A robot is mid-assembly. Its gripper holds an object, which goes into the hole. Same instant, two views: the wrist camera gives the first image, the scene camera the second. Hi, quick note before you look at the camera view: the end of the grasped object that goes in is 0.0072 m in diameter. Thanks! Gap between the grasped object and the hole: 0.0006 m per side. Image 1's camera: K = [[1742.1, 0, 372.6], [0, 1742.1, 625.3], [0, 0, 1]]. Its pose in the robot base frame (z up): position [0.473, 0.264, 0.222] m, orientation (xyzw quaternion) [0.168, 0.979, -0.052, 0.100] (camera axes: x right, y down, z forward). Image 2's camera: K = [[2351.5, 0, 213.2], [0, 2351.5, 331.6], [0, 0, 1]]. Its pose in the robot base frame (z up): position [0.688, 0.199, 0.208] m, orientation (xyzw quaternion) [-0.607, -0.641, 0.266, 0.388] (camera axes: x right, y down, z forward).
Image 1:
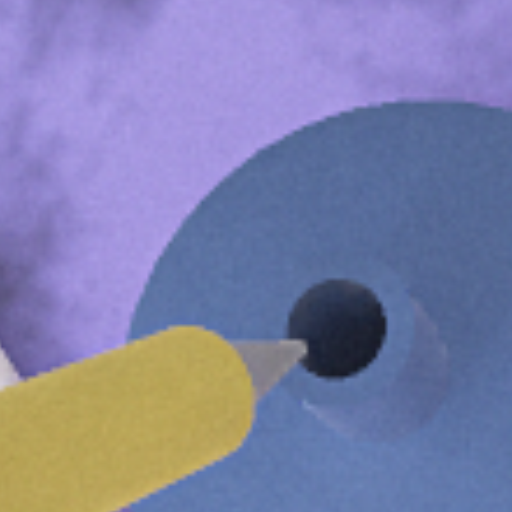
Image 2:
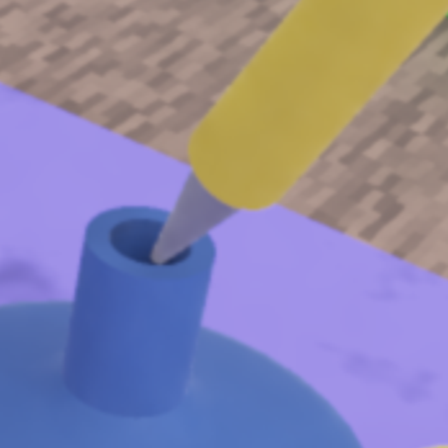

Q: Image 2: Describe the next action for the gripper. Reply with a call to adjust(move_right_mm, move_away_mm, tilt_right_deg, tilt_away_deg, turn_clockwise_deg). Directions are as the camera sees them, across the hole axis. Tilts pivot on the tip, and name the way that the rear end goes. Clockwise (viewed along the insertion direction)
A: adjust(-1.0, 3.3, -19, 20, 0)
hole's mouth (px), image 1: (336, 328)
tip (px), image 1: (299, 349)
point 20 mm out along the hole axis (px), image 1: (269, 262)
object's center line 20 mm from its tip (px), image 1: (171, 403)
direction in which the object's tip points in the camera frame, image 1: [0.42, -0.33, 0.84]
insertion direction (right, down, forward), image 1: [0.21, 0.07, 0.97]
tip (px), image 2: (157, 257)
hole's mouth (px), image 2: (150, 241)
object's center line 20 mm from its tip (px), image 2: (253, 145)
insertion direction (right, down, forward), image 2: [-0.17, 0.81, 0.56]
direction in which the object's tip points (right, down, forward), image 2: [-0.45, 0.49, 0.75]
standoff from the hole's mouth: 0.5 mm
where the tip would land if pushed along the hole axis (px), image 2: (157, 261)
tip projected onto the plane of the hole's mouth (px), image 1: (300, 350)
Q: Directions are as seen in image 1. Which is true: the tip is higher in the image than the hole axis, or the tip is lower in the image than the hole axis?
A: lower
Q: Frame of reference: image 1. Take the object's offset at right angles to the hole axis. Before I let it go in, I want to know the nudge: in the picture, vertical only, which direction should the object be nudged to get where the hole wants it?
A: Up
